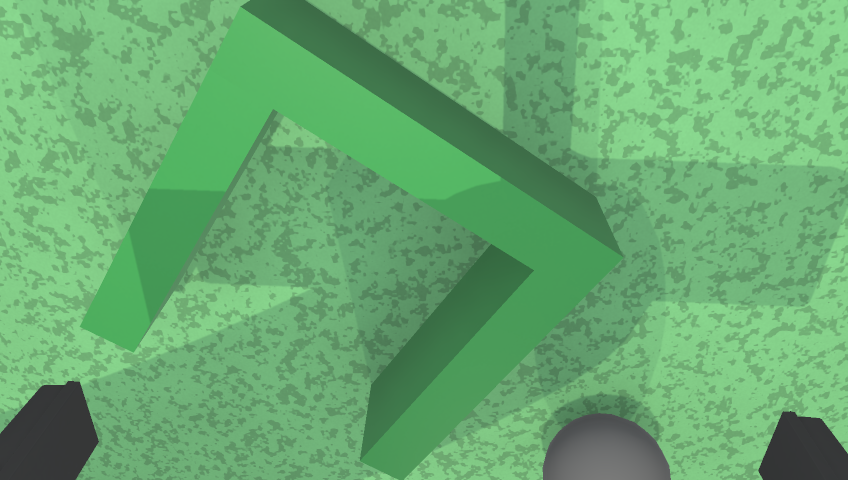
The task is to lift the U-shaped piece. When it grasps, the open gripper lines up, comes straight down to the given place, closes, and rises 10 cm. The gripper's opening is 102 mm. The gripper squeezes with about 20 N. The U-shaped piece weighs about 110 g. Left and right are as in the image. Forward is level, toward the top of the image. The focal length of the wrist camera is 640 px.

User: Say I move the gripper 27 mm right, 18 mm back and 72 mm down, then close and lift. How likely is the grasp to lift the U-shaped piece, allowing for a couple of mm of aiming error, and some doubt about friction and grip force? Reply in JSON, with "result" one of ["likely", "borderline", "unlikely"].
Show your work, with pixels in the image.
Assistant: Open fingertips: [343, 266] and [736, 281]
Their height above the table: 19 mm
Way in: clear.
The fingers overlap it by 13 mm from their tips.
Width at the pads: 24 mm
Once gripped, the pads press on it head-on.
Weight: about 110 g
Center of mass: [368, 230], 47 mm horizontally from the middle of where it's gripped
The pads can hold that.
Answer: {"result": "likely"}

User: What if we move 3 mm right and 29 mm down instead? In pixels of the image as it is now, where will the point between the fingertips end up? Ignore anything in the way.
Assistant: [449, 310]

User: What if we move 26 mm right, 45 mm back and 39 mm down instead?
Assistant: [540, 441]
